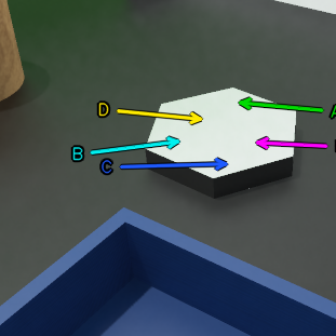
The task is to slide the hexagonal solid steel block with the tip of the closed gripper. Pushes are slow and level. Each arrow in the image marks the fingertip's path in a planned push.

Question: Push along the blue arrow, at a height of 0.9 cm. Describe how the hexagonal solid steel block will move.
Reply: It slides, and turns counterclockwise by about 20° (seen from above).
